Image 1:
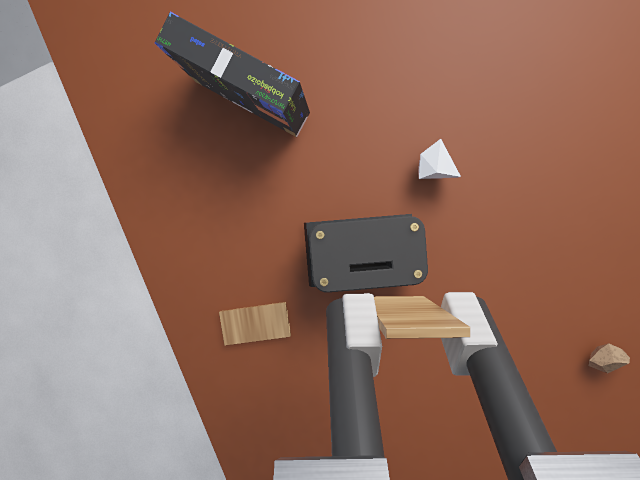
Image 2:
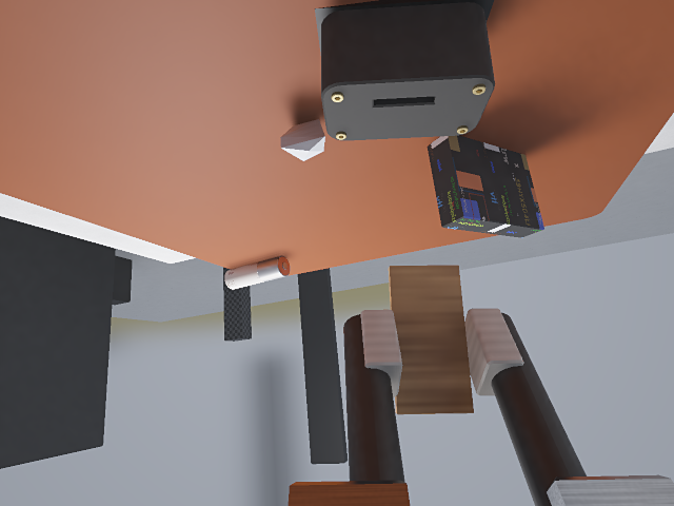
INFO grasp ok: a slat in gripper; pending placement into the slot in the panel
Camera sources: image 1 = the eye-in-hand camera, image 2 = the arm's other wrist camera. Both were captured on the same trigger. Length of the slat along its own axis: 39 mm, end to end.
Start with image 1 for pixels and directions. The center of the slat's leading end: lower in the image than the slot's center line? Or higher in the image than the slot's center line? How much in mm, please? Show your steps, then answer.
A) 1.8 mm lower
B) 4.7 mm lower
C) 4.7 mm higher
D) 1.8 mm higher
Leading end at (393, 300), slot at (371, 267)
Gap along the axis ≈ 58.6 mm
Pushed straight in, it lands at (369, 276)
Its miss has a component of 9.6 px down in the image
Scale that way ≈ 2.05 px/mm
Offset = 9.6 / 2.05 = 4.7 mm
=> B
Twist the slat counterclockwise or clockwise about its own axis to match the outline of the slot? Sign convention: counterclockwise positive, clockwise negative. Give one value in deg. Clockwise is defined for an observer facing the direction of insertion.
4
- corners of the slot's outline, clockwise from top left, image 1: (349, 265), (391, 261), (392, 268), (350, 272)
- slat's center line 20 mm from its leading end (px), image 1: (408, 313)
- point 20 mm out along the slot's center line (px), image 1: (377, 272)
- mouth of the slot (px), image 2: (404, 102)
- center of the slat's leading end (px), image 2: (423, 266)
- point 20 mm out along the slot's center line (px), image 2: (408, 154)
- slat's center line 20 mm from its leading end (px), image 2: (428, 337)
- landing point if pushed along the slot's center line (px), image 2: (409, 92)
